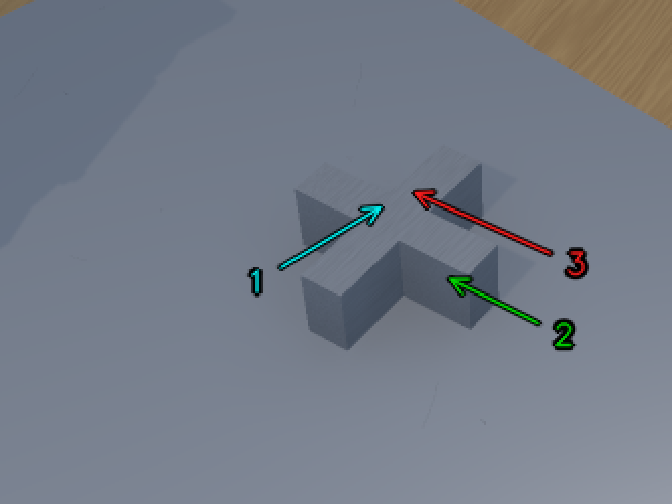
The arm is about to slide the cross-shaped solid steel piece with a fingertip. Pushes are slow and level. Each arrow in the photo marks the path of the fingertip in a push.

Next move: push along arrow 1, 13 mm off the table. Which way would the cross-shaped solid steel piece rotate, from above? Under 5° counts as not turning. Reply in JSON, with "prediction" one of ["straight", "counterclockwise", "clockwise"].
{"prediction": "clockwise"}
